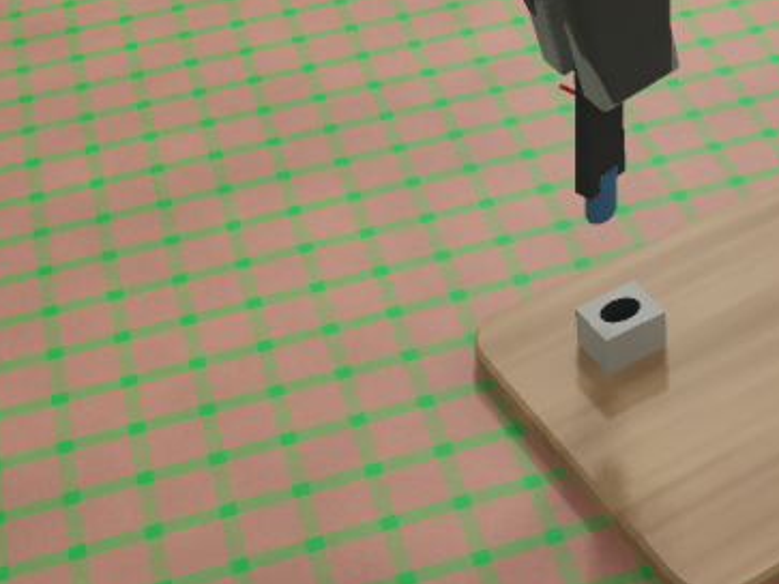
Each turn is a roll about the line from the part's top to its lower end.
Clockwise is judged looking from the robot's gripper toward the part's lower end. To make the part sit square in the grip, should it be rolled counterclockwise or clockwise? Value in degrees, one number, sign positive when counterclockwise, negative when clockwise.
-20
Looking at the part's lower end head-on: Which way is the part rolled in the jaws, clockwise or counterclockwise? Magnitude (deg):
clockwise, 20°
